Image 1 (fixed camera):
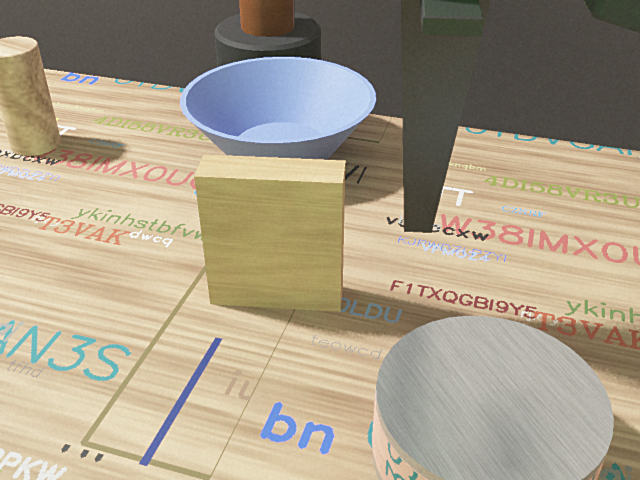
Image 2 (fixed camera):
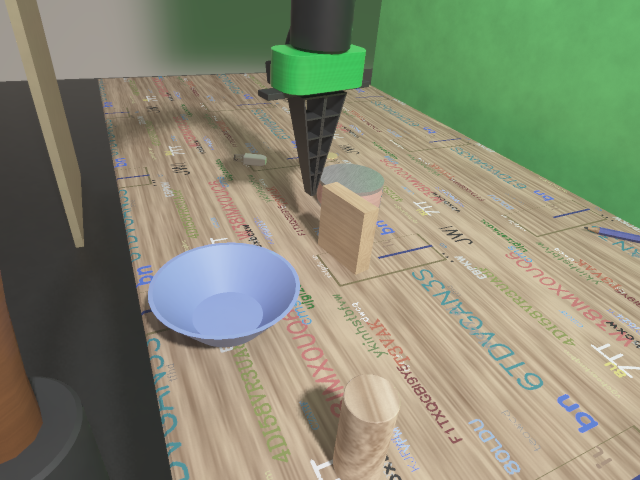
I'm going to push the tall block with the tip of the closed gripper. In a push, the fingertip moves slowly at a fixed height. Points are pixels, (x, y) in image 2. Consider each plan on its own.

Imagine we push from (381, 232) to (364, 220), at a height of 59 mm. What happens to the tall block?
It slides along with almost no turn.

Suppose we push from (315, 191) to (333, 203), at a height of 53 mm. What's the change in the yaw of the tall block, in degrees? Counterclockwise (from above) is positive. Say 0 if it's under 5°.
0

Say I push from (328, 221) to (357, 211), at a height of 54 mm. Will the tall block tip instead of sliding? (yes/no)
yes

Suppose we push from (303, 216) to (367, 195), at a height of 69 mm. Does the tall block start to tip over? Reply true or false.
true
